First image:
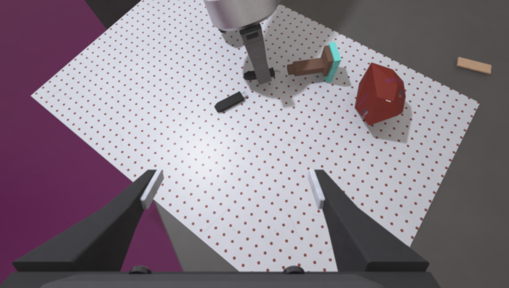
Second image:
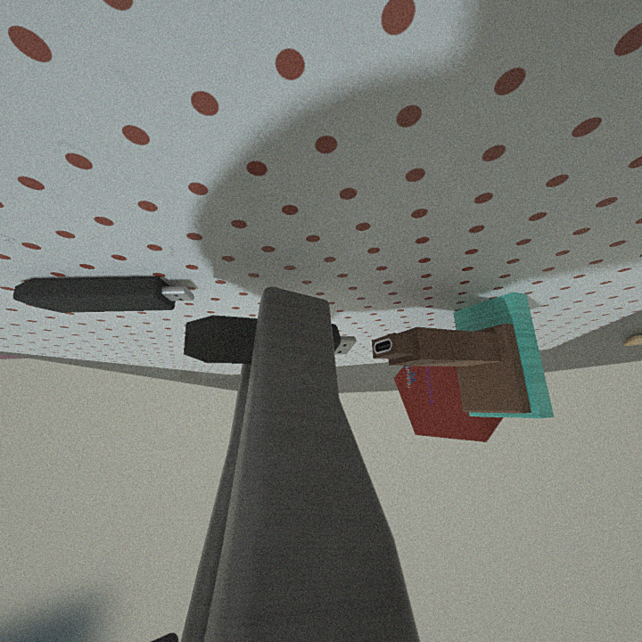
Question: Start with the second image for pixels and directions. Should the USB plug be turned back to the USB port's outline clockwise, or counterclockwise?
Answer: clockwise
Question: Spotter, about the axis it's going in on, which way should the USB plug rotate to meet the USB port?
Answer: Clockwise
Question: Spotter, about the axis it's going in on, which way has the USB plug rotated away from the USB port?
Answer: Counterclockwise
